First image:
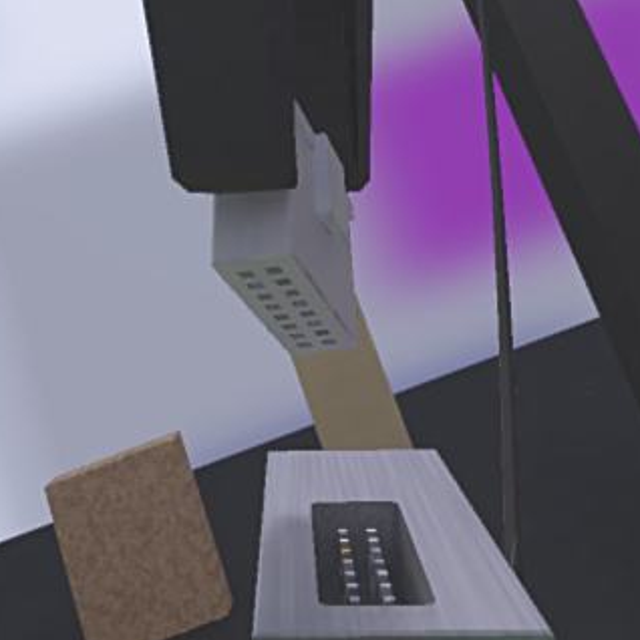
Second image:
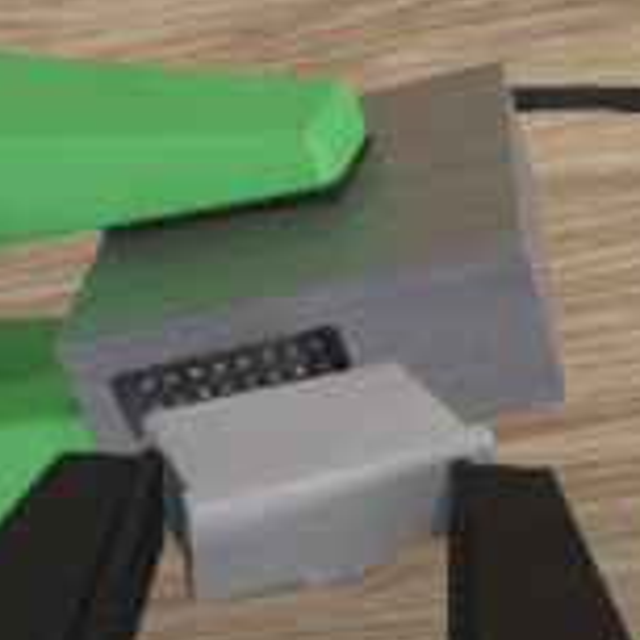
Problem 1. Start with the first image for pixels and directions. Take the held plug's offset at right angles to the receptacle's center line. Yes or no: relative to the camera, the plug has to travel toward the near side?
Yes
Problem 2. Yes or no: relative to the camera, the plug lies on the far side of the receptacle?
Yes
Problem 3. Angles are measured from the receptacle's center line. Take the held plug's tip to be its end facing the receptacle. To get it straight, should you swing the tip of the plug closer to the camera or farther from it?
farther
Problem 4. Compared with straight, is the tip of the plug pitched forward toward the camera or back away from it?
The tip is pitched forward toward the camera.
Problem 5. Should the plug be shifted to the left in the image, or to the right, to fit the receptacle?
It should be shifted to the right.
